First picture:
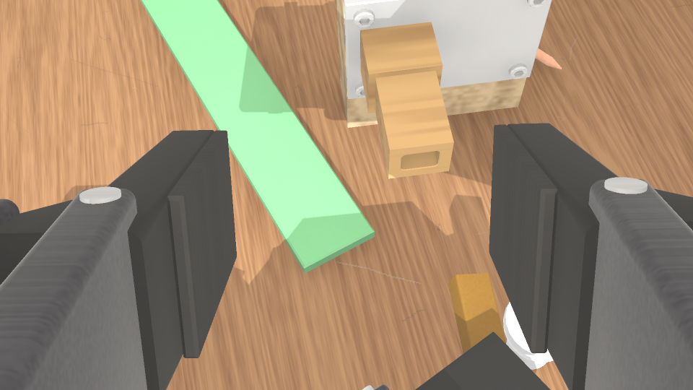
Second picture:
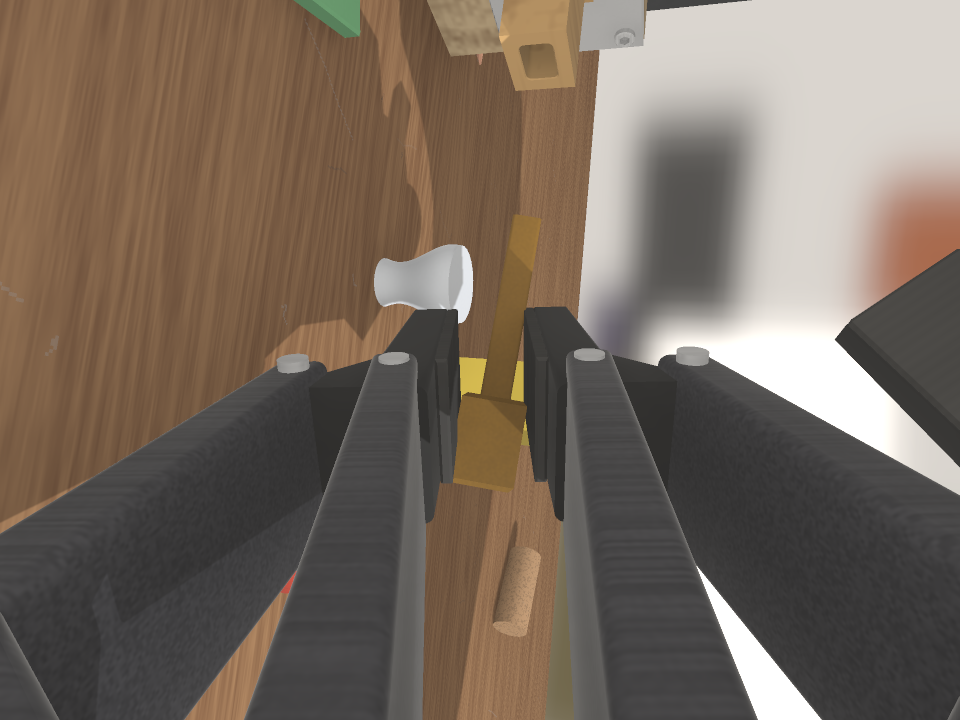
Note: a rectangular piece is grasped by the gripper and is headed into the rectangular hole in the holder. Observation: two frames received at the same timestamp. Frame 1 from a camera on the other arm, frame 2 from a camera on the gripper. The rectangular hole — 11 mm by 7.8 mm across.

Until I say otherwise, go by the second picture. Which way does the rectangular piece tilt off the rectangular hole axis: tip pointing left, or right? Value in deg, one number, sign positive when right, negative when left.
+3

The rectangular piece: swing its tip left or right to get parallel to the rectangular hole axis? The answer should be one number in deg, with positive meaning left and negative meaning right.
+3

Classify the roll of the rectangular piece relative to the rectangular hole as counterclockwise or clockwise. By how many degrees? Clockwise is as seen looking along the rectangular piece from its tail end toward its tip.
Clockwise, 14 deg

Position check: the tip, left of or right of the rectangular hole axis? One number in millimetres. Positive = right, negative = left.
+1.5

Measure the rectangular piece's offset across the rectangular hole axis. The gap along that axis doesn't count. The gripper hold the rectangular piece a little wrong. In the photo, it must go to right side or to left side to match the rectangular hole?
Left side

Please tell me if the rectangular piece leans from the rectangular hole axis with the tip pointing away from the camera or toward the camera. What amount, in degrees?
Toward, 1 deg

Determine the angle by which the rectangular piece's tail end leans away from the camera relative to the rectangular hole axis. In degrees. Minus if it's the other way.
+1

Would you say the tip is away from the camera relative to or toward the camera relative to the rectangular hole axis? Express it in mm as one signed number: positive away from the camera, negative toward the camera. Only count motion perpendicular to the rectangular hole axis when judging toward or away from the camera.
+5.5

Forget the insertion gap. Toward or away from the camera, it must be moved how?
Toward the camera
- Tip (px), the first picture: (468, 278)
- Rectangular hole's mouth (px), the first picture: (420, 160)
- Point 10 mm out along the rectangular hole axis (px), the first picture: (426, 190)
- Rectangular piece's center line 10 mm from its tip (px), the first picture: (476, 314)
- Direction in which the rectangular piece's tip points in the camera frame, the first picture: [-0.14, -0.88, 0.46]
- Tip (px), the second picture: (526, 225)
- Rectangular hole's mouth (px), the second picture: (538, 62)
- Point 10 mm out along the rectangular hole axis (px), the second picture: (534, 100)
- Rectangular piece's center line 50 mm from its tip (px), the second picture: (488, 440)
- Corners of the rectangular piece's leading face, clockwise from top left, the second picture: (512, 213), (541, 218), (538, 236), (511, 231)
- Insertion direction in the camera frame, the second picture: [0.13, -0.97, 0.20]
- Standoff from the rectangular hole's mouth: 38.6 mm
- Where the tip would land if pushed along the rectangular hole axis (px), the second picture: (543, 79)
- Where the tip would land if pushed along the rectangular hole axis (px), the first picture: (439, 158)

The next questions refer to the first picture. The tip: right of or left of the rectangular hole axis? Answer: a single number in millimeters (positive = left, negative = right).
-5.6

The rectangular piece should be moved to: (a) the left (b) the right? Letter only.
a
